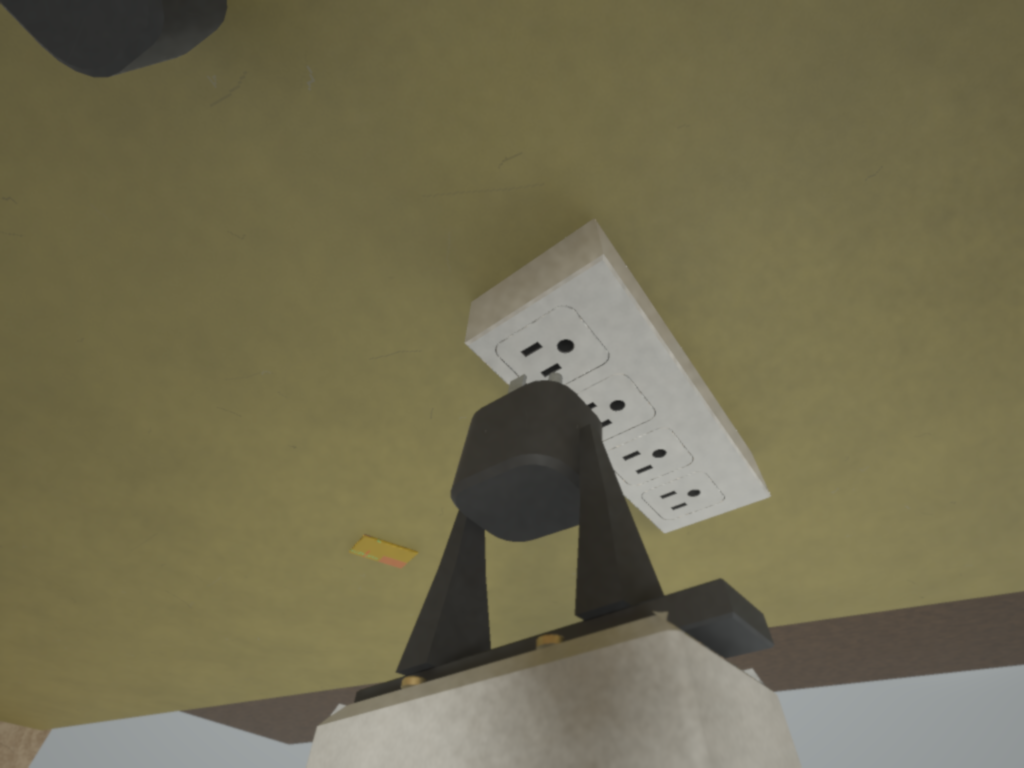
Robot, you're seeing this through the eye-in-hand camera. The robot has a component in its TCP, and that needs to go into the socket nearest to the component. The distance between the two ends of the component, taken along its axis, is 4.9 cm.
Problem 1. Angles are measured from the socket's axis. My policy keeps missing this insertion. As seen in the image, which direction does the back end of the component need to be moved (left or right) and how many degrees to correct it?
Right, 6.7 degrees

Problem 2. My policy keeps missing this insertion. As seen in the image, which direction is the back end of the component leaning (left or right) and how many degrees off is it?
Left, 6.7 degrees

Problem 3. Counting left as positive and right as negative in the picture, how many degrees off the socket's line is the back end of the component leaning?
6.7°

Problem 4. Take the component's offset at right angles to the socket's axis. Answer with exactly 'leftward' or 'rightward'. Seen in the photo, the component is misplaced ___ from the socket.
leftward

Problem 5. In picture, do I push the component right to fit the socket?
Yes

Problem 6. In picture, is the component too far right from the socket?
No

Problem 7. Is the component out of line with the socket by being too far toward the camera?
Yes

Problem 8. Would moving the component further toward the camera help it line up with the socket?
No
